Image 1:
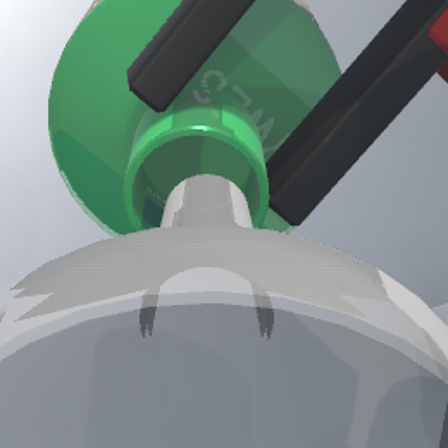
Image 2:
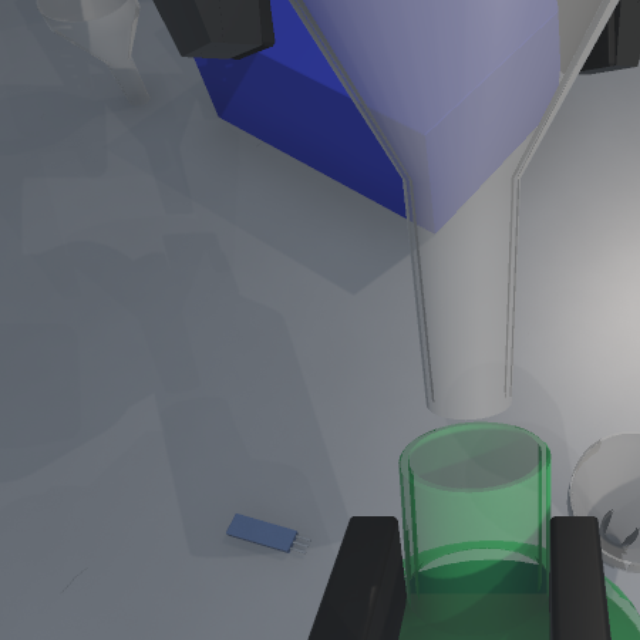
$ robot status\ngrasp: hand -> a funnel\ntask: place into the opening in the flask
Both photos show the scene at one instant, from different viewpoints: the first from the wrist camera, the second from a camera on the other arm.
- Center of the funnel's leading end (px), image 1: (206, 214)
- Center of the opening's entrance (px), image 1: (196, 198)
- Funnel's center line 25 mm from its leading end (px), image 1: (206, 298)
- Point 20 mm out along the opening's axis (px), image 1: (194, 254)
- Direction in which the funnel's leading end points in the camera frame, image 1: [0.00, -0.48, 0.88]
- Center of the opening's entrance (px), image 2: (475, 453)
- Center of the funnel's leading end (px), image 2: (469, 401)
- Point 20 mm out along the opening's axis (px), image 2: (471, 321)
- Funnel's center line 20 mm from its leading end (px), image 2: (464, 259)
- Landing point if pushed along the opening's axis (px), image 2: (471, 459)
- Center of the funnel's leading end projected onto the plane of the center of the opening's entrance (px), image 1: (206, 191)
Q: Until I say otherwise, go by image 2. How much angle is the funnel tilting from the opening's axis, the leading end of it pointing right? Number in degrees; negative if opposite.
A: 0
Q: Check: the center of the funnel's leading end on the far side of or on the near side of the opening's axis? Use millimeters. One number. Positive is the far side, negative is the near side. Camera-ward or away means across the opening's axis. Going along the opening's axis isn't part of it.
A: -1.8
